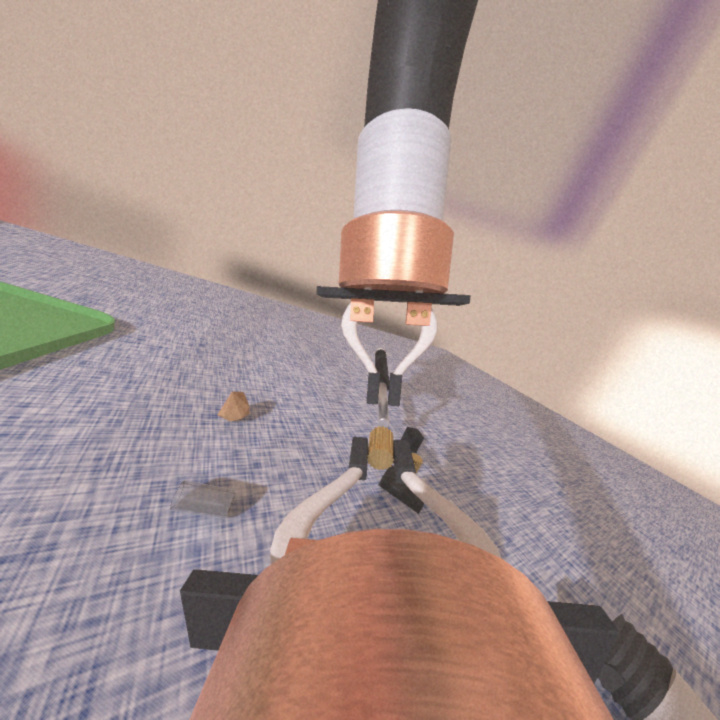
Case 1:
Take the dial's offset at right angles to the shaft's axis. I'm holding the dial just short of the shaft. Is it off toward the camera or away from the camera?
It's off toward the camera.

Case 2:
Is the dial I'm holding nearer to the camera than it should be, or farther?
It's nearer than it should be.

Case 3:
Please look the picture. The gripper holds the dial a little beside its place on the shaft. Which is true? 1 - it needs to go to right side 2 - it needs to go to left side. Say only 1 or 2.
1

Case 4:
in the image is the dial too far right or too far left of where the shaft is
too far left

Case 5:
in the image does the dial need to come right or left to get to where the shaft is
right

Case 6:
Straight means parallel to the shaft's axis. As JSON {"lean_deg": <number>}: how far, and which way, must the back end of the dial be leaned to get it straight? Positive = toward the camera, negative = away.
{"lean_deg": 4}
